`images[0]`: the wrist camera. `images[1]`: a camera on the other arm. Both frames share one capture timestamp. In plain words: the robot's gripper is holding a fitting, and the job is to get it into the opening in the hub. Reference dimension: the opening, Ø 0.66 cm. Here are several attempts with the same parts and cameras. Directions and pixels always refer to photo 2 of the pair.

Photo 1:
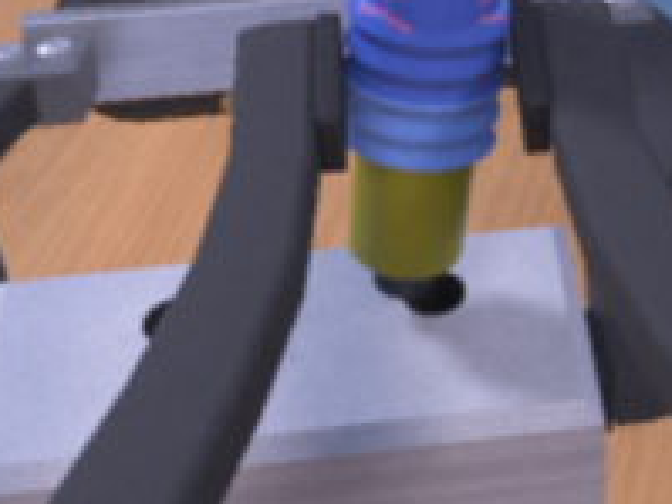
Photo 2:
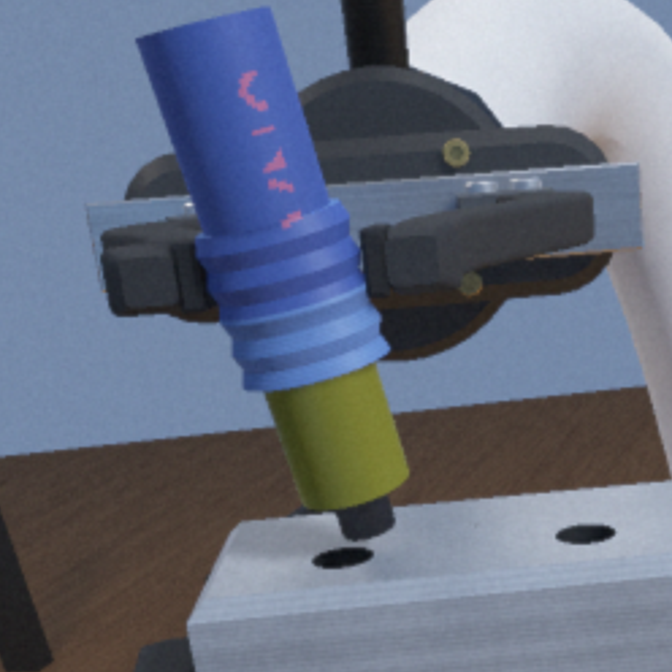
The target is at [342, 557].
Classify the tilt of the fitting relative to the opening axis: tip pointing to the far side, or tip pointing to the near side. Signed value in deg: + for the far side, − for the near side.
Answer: 2
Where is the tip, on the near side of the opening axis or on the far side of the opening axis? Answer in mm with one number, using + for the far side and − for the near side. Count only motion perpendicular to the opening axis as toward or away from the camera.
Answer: 0.3
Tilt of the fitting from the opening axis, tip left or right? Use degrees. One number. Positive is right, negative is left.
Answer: 10
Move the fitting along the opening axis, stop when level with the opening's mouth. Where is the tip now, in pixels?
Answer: [373, 552]

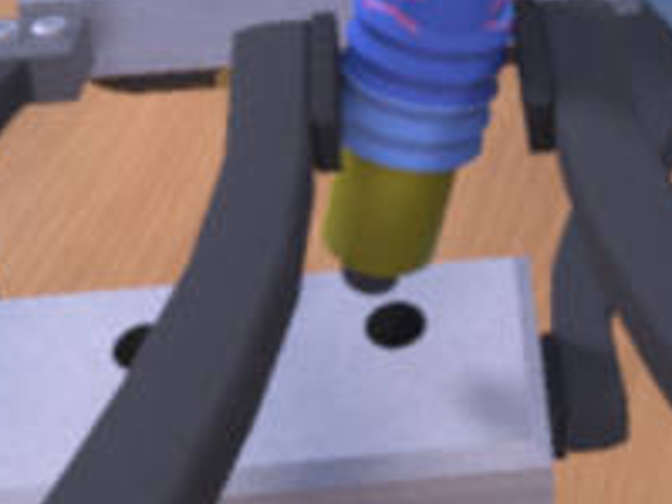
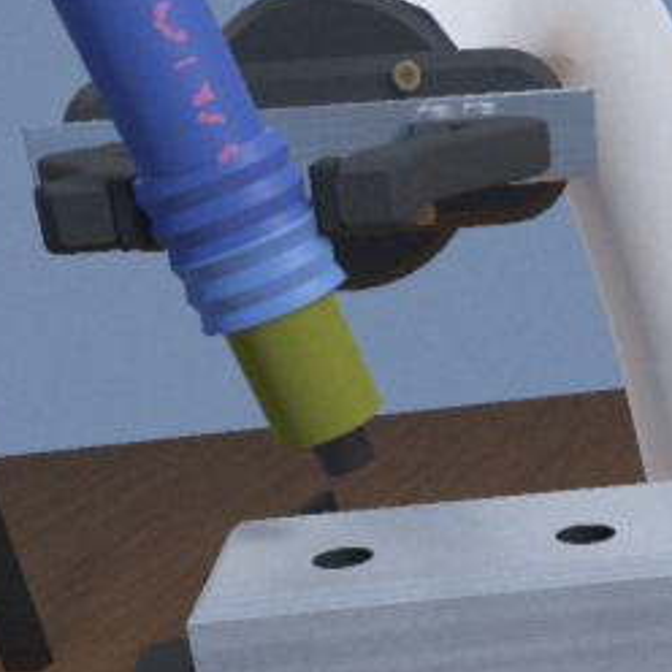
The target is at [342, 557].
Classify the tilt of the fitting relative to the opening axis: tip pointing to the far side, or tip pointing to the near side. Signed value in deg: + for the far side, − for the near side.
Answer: 5
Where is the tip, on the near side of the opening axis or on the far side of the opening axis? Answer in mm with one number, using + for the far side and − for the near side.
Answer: 1.9
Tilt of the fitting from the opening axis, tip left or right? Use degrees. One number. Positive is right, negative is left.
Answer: 16
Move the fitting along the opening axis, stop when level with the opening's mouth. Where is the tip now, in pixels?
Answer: [362, 549]

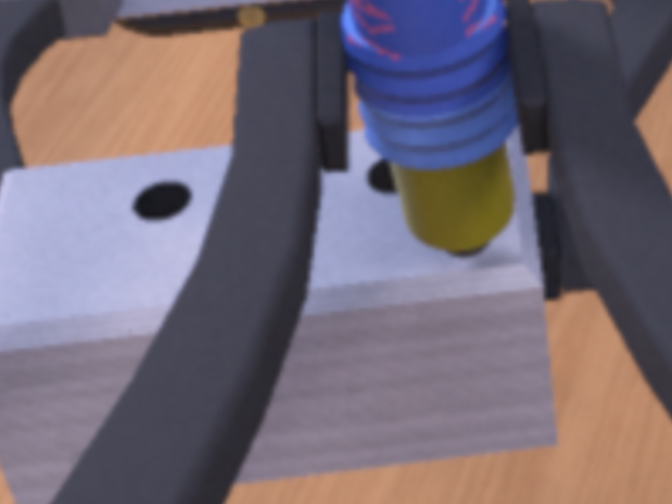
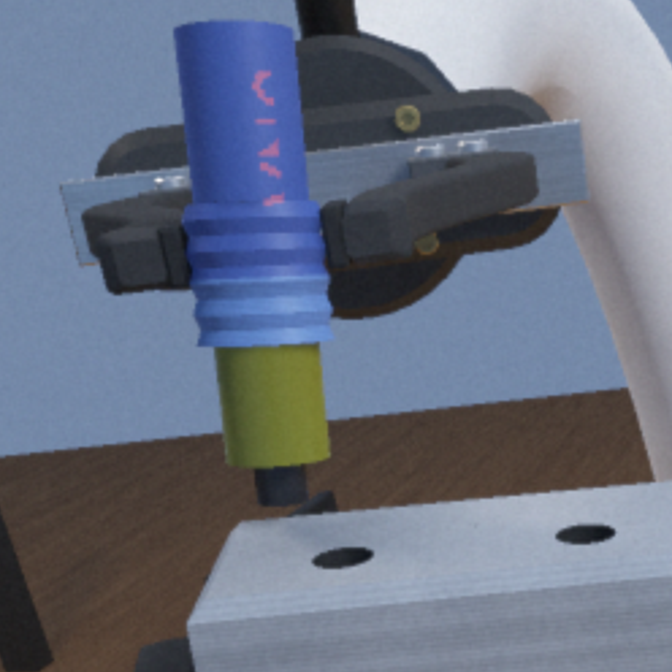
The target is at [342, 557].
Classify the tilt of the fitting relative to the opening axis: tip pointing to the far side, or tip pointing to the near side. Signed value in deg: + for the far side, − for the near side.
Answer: -7
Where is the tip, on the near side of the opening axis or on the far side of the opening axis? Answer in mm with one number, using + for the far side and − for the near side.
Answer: 14.7
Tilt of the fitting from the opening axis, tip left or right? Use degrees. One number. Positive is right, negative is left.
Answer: -3
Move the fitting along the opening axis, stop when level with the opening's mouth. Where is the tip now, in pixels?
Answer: [286, 523]
